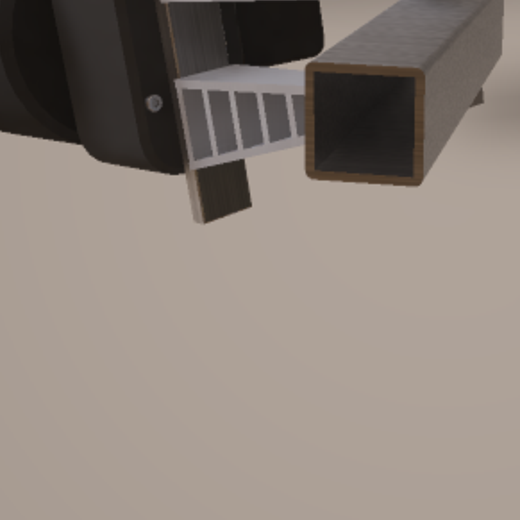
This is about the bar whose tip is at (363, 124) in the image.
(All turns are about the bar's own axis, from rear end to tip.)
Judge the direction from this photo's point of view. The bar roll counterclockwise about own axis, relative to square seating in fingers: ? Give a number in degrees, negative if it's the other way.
-8.0
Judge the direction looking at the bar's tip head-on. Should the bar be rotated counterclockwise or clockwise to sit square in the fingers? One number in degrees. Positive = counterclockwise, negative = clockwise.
8.0
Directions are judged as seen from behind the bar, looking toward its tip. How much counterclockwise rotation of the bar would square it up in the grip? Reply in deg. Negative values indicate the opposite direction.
-8.0
